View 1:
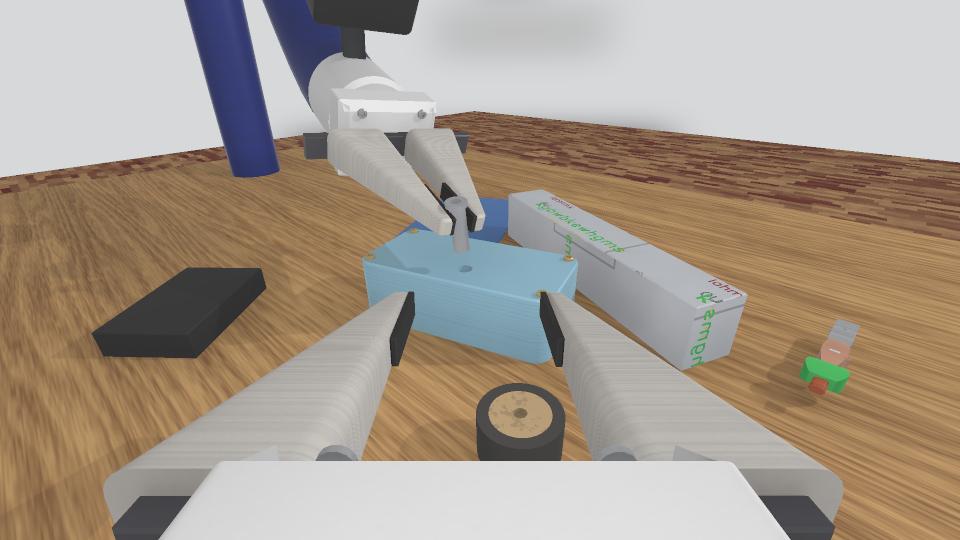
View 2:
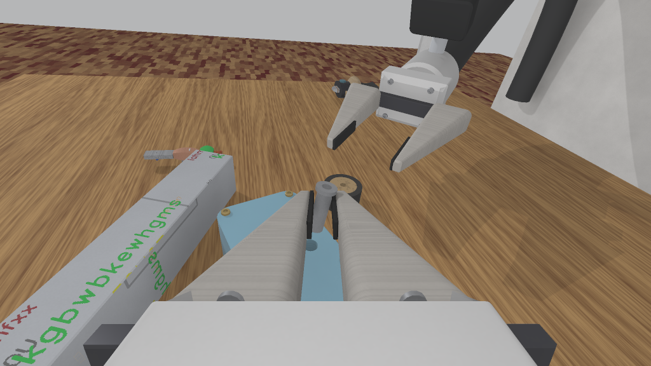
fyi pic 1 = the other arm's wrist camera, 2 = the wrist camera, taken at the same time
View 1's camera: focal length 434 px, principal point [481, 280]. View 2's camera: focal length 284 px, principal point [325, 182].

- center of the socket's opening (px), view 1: [464, 268]
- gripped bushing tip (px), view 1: [461, 248]
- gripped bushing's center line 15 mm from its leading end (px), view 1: [458, 220]
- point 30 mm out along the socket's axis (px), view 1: [462, 209]
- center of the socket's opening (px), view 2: [310, 245]
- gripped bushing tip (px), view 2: [315, 228]
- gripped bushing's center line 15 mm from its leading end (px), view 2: [322, 203]
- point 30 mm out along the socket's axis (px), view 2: [314, 200]
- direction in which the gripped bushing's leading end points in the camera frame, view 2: [-0.23, 0.85, 0.48]
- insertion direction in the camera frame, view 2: [-0.10, 0.81, 0.58]
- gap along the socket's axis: 11.4 mm
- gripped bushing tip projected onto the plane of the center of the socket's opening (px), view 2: [313, 243]
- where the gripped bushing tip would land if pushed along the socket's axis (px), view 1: [462, 270]
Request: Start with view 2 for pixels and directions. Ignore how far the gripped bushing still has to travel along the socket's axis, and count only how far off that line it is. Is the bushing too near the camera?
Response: No
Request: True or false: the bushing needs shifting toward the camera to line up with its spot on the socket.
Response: True
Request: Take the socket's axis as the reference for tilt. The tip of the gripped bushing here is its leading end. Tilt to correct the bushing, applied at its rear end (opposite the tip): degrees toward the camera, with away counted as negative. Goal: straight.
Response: 6°
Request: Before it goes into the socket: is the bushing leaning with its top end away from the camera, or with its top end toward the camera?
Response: away
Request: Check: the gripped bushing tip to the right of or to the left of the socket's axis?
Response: right
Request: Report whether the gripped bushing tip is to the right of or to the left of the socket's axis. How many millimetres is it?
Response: 1.7 mm right
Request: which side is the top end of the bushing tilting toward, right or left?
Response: right
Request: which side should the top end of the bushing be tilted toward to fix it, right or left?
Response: left
